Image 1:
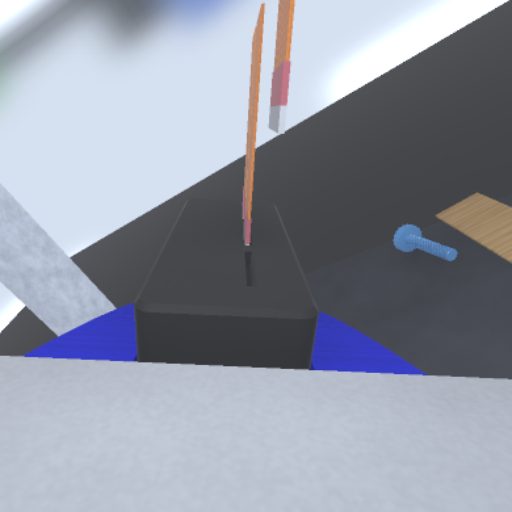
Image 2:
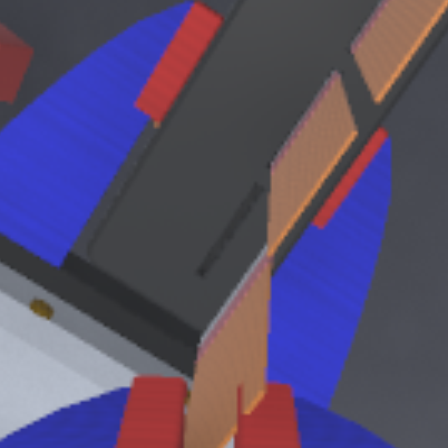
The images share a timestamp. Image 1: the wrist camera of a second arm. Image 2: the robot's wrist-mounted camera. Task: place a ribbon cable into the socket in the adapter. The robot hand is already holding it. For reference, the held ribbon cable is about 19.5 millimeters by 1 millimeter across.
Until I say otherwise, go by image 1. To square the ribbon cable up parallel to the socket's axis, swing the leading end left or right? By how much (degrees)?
Left, 0.4°

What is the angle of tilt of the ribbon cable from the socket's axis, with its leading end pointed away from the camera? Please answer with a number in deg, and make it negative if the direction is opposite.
-0.2
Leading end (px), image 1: [275, 130]
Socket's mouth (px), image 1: [249, 265]
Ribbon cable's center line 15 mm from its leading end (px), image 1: [283, 32]
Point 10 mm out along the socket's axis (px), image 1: [252, 219]
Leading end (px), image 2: [236, 292]
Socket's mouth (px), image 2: [229, 232]
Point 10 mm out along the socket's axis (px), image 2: [226, 249]
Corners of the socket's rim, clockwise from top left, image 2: [256, 184], [263, 189], [203, 277], [196, 273]
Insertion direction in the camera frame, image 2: [0.07, -0.41, 0.91]
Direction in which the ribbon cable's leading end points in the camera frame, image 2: [0.07, -0.40, 0.91]
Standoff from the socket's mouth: 27 mm
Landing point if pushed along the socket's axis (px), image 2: [243, 241]
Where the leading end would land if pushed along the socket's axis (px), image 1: [263, 266]
